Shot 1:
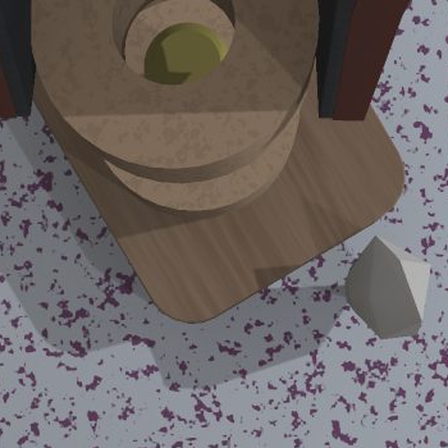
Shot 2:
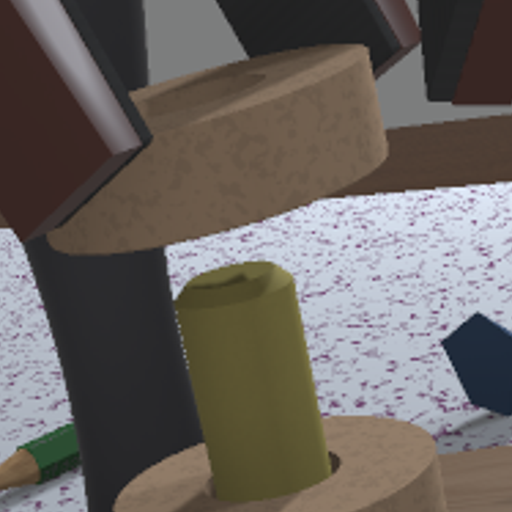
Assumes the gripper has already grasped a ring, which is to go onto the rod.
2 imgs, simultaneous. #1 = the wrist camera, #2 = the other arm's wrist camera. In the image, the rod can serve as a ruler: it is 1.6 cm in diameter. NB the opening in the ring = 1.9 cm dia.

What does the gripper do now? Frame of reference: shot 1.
It's lined up and straight, so guide it straight on.
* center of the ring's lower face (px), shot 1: (181, 50)
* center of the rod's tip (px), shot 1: (187, 63)
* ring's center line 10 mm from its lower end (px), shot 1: (175, 29)
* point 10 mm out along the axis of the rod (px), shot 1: (184, 45)
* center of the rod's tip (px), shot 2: (230, 274)
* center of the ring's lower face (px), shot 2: (216, 196)
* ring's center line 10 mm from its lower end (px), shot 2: (197, 119)
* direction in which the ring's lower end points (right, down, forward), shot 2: [0.27, 0.89, 0.37]
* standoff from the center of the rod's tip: 10.4 mm
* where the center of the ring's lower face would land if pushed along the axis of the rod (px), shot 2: (232, 275)
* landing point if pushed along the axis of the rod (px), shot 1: (184, 68)
